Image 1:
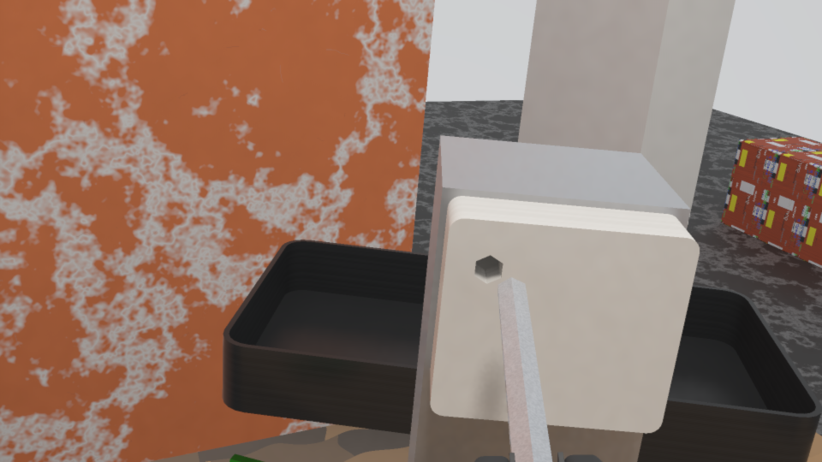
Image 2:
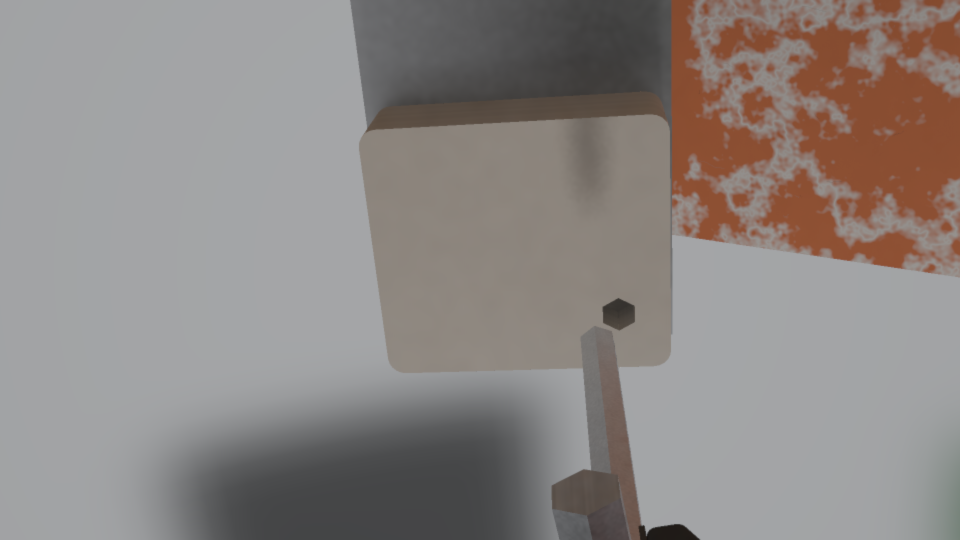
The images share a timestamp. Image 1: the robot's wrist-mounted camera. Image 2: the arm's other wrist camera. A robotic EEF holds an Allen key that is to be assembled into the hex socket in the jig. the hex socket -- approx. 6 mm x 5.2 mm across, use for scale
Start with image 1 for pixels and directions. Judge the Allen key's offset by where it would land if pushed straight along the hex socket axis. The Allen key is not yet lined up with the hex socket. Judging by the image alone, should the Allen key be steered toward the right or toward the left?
Toward the left

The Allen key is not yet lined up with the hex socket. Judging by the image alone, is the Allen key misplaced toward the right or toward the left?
Toward the right

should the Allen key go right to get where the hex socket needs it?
no

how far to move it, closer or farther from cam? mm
closer, 1.1 mm

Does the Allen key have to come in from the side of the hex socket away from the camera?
Yes

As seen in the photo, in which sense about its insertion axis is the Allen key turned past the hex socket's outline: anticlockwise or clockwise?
anticlockwise

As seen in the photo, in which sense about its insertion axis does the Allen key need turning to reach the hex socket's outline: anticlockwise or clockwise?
clockwise

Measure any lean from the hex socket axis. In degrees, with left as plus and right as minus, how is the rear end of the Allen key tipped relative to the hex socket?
+2°

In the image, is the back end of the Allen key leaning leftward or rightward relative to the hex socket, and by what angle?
Leftward, 2°

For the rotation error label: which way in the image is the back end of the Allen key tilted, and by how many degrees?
Left, 2°
